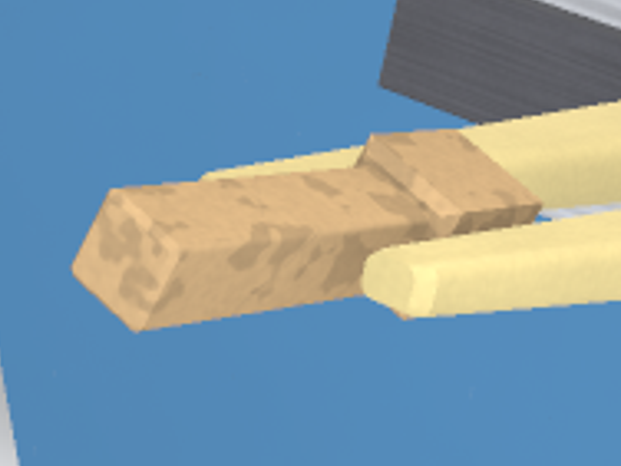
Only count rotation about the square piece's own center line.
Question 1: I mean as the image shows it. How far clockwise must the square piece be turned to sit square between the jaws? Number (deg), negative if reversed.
-17
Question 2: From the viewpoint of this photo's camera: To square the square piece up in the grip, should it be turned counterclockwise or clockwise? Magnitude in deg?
17° counterclockwise
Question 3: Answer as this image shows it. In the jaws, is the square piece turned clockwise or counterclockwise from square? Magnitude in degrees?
17° clockwise
